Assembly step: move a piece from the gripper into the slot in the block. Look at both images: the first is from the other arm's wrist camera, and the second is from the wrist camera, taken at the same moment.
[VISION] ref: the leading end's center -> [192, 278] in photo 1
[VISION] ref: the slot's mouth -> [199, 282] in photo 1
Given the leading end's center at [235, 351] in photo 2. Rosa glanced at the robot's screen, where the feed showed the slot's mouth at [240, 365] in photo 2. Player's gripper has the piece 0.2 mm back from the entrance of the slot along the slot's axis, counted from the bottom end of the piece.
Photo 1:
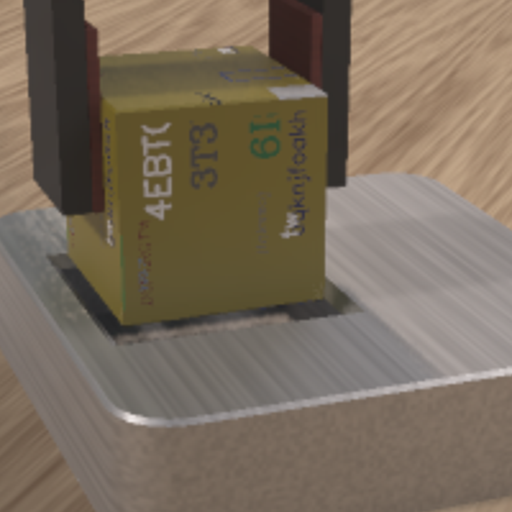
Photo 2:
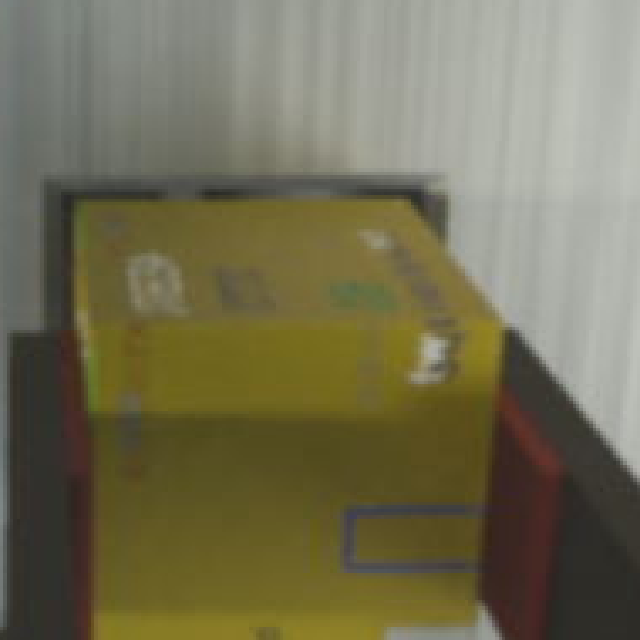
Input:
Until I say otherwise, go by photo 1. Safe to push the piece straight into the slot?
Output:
Yes. It's lined up and straight, so guide it straight in.
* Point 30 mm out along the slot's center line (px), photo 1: [197, 100]
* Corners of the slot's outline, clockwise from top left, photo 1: [59, 258], [266, 234], [348, 308], [121, 339]
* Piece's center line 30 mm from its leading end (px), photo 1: [189, 97]
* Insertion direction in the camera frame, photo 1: [-0.03, 0.90, 0.43]
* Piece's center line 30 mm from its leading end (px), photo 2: [282, 491]
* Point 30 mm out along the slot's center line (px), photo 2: [289, 508]
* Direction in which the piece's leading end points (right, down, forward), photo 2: [-0.01, -0.28, 0.96]
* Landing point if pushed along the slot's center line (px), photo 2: [234, 350]
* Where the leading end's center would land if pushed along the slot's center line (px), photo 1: [192, 279]
